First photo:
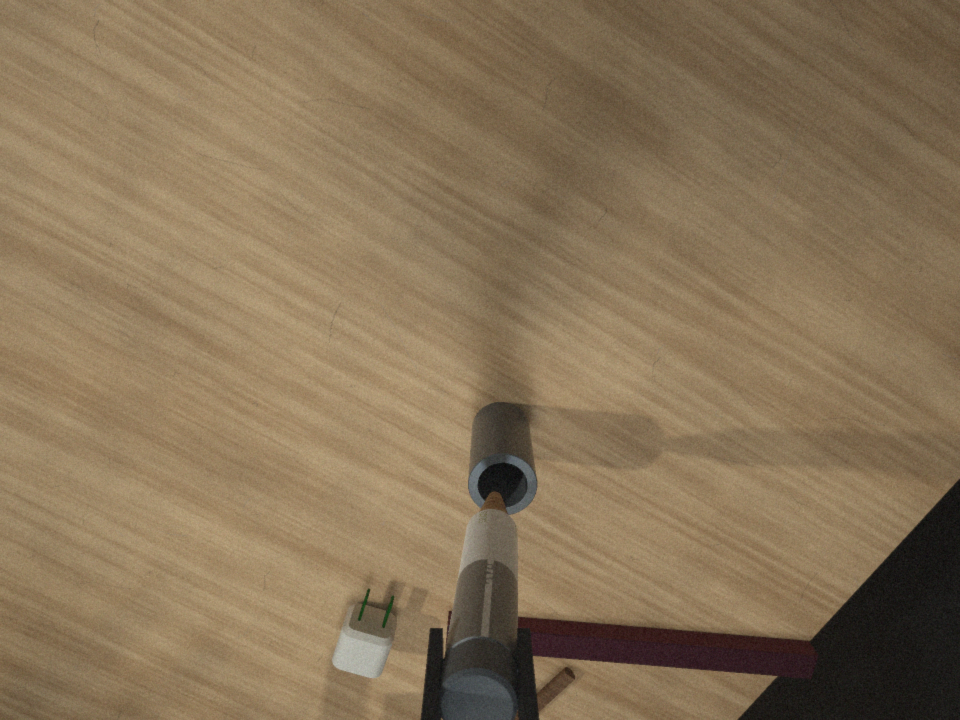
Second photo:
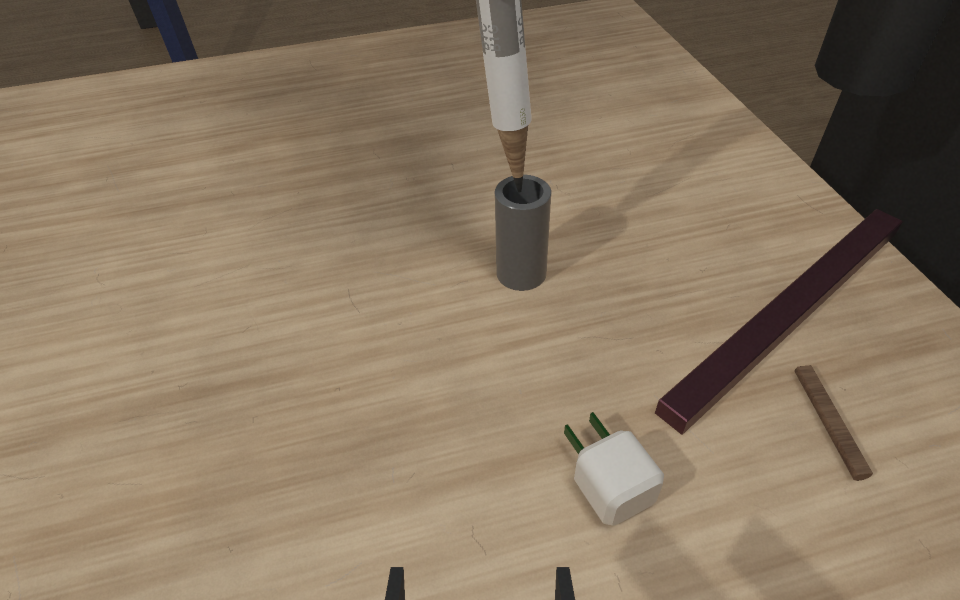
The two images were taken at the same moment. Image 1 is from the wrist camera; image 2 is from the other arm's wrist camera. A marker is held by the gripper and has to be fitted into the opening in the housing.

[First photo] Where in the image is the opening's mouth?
(502,485)
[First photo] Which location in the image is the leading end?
(495,488)
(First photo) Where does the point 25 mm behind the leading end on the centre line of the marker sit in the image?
(493,516)
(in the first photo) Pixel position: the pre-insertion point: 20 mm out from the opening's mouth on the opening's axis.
(503,511)
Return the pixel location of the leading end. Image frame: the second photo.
(519,191)
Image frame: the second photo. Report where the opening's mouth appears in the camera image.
(522,191)
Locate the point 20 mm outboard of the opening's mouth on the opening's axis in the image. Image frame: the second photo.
(523,156)
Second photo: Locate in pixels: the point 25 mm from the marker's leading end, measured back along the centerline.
(514,146)
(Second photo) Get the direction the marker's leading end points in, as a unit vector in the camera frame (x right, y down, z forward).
[0.13, 0.70, 0.70]
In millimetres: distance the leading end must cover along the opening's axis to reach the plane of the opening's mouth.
1.6 mm
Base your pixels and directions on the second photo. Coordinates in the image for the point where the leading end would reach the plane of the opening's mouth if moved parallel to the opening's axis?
(519,193)
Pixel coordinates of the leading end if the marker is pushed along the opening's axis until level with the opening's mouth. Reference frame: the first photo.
(495,486)
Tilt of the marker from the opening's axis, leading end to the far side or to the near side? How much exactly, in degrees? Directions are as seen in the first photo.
6° to the far side
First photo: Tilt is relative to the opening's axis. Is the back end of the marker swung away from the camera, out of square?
No
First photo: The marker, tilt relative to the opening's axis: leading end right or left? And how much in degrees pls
2° right
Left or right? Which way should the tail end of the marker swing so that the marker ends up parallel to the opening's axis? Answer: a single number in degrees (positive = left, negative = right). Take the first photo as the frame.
-2
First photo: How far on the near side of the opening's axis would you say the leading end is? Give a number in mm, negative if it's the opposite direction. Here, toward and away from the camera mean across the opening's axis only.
-0.3
